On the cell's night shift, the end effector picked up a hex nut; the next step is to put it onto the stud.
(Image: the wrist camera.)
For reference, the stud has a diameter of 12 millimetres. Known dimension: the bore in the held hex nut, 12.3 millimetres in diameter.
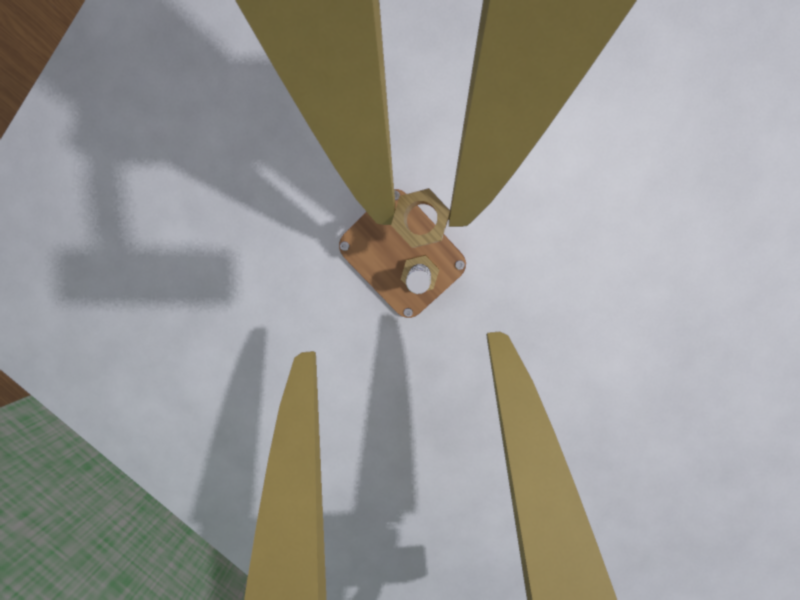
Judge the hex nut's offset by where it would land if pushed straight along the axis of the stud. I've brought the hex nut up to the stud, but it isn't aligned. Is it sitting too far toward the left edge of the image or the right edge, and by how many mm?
The right edge, 2.4 mm

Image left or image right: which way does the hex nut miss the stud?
Image right

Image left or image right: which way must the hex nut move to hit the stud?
Image left

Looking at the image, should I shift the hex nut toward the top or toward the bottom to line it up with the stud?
Shift it toward the bottom of the image.
